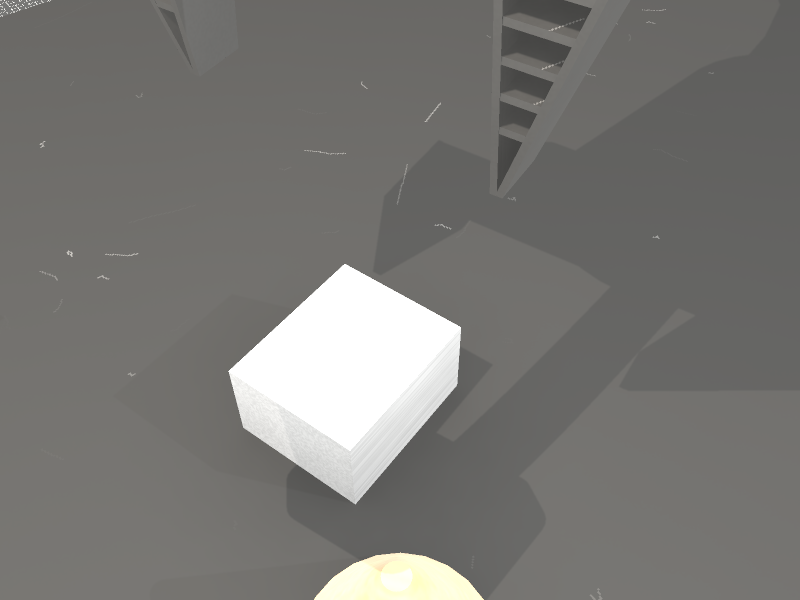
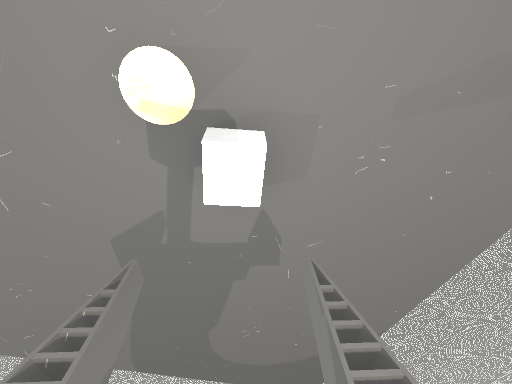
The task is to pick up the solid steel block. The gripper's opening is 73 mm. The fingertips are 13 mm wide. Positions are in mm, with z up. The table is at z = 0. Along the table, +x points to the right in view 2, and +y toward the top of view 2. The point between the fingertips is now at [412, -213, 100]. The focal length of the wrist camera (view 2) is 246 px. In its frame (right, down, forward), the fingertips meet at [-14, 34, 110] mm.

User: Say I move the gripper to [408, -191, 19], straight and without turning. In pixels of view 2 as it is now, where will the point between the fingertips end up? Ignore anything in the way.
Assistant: [223, 151]

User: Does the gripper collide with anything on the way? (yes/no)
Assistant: no

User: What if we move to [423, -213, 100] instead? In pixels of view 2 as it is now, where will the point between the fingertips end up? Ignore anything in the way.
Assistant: [247, 268]

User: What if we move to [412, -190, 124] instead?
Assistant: [213, 279]

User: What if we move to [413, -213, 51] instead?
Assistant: [231, 205]
